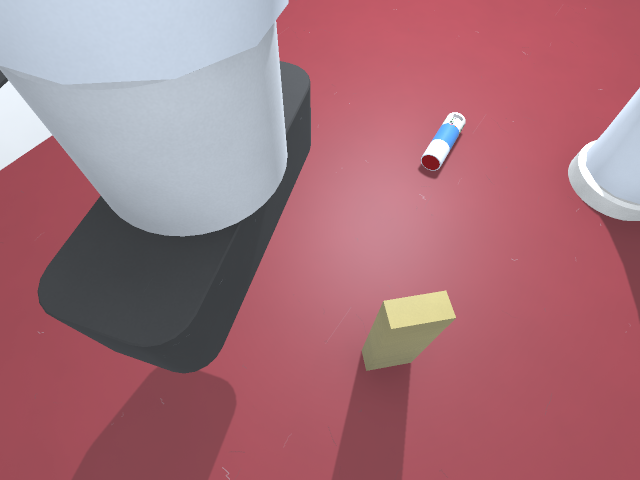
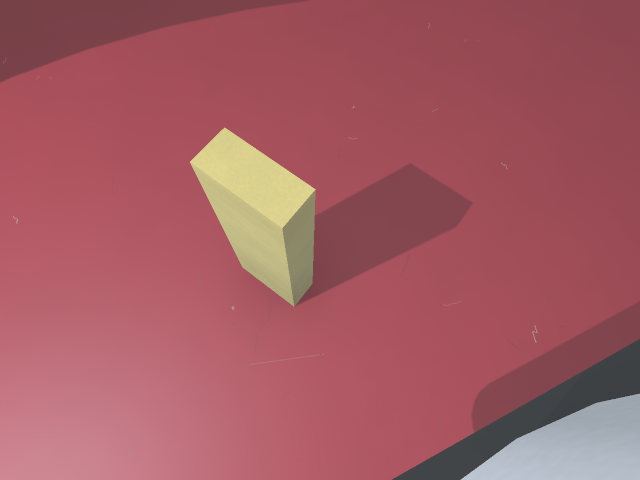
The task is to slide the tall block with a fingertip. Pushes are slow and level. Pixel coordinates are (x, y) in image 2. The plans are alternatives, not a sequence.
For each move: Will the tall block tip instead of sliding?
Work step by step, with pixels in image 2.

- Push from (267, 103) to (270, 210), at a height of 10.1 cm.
Center of mass: (268, 239)
The push is 10.1 cm up, and the edge of the base is 0.9 cm past the center of mass.
Tipping takes table friction over about 0.1, and most tables have more.
Answer: Yes

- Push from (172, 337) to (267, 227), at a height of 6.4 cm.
Center of mass: (268, 239)
The push is 6.4 cm up, and the edge of the base is 0.8 cm past the center of mass.
Tipping takes table friction over about 0.1, and most tables have more.
Answer: Yes
